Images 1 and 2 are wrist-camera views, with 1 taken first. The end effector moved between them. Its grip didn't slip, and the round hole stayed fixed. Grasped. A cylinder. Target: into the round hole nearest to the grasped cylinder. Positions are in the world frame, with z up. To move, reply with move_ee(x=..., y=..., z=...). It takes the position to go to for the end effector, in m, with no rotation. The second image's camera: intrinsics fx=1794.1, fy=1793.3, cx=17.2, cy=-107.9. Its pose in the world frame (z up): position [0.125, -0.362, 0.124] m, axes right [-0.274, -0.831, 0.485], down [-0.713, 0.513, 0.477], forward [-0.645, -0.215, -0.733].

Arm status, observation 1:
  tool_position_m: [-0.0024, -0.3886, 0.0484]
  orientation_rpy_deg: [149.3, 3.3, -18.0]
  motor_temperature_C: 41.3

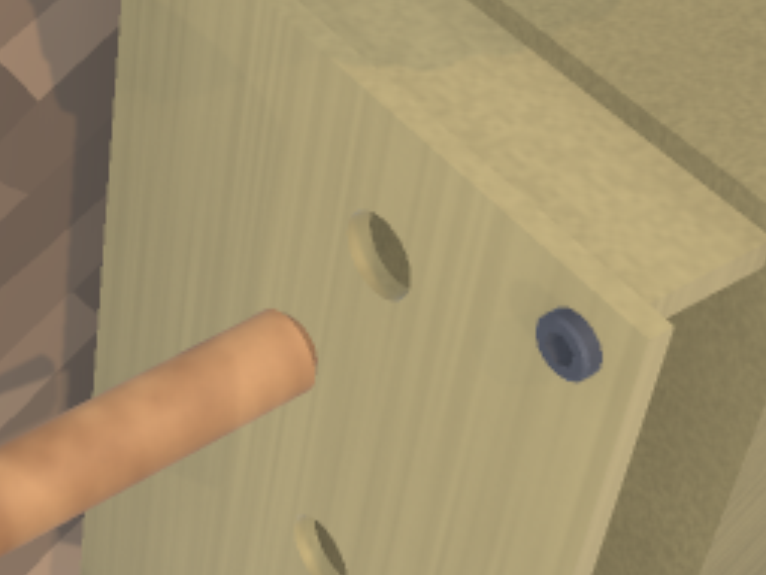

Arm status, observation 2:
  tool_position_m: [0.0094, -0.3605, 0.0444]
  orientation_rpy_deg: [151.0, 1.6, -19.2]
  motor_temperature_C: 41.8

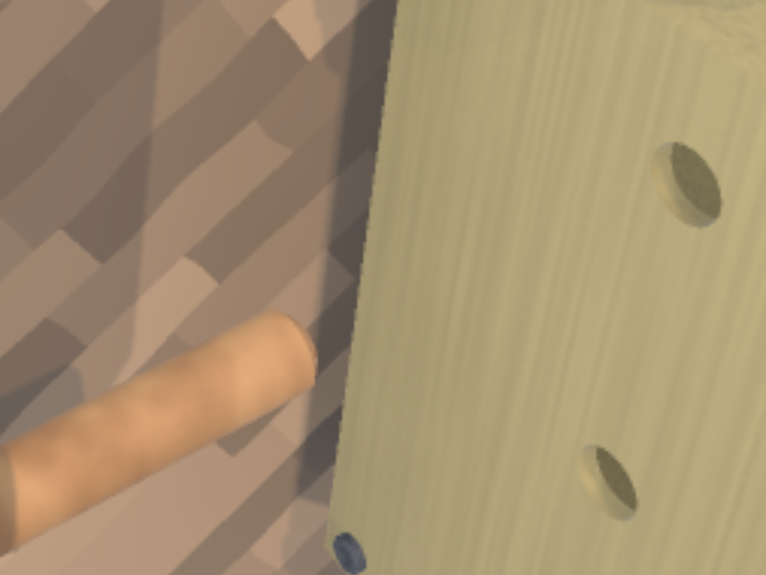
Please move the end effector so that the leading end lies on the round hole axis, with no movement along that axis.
move_ee(x=0.0098, y=-0.3606, z=0.0465)
